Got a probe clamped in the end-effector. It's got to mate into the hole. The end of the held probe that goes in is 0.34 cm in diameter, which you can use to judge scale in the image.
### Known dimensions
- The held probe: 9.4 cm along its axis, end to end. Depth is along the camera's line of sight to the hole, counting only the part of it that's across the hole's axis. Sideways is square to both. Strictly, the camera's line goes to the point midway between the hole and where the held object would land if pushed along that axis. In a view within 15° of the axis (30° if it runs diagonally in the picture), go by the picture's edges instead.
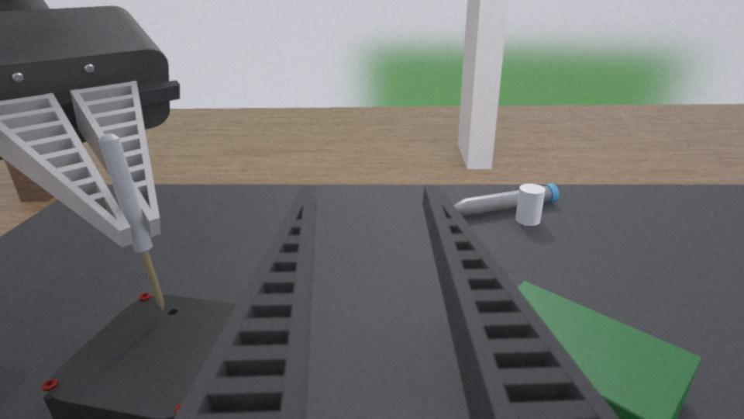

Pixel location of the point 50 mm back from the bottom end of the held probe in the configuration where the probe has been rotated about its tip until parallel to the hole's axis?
(140, 226)

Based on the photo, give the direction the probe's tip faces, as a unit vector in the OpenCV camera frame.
[0.10, 0.92, 0.38]

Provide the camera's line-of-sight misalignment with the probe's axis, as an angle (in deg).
61.8 degrees

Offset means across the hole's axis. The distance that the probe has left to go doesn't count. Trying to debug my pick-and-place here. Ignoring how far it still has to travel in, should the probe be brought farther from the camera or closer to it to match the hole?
Farther

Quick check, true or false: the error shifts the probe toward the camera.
True

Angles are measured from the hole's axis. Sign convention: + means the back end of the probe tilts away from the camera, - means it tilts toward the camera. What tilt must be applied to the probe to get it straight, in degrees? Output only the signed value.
-5.8

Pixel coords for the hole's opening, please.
(172, 312)

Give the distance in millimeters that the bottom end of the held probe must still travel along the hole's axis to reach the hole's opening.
4.3 mm

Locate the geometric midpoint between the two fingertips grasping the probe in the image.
(140, 232)

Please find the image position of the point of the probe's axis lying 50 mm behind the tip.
(135, 224)

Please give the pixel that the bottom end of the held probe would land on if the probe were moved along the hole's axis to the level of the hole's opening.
(164, 316)

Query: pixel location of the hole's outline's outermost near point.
(173, 314)

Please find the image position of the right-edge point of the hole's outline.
(177, 310)

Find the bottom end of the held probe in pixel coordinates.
(163, 309)

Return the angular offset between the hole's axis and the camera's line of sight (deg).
55.5 degrees

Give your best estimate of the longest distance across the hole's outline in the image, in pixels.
11 px

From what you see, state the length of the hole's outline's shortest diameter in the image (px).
5 px

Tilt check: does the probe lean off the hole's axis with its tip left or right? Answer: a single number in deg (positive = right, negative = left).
1.9

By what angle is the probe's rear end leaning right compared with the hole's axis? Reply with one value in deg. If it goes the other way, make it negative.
-1.9

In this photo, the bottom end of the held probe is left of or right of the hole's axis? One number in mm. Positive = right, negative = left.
-4.2

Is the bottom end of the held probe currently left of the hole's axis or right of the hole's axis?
left
